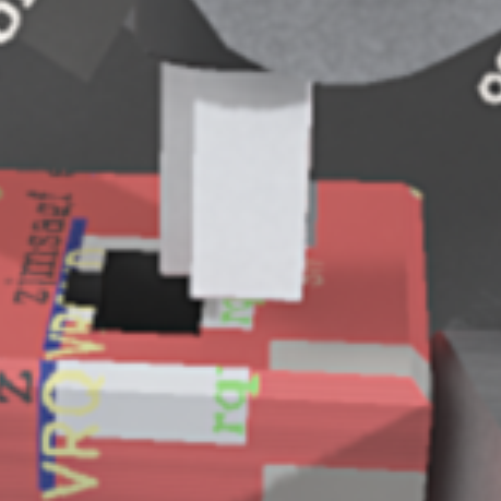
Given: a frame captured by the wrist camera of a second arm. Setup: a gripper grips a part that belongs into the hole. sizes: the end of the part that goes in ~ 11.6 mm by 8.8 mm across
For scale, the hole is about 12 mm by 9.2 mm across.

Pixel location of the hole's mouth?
x=151, y=290

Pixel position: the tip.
x=250, y=262

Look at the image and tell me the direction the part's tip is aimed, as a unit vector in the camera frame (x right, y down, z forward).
[0.05, 0.88, 0.47]

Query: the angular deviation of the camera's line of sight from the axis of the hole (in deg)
63

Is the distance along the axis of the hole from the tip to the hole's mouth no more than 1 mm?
no

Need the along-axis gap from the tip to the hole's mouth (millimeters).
3.6

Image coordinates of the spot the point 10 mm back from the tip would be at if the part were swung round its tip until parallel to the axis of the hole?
x=257, y=116

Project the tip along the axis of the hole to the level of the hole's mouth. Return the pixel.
x=248, y=312

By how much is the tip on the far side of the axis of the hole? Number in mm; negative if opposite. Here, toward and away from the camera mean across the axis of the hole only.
-2.7

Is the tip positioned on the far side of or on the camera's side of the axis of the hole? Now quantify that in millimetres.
2.7 mm to the camera's side

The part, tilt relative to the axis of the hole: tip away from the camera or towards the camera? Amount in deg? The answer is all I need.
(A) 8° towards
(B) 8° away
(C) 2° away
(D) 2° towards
D

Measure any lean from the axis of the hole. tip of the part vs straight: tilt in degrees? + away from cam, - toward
-2°

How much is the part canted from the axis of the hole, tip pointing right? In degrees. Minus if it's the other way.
1

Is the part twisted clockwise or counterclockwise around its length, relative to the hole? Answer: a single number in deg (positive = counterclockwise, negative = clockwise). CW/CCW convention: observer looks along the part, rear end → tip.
-1

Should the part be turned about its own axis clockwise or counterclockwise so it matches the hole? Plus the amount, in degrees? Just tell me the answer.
1° counterclockwise
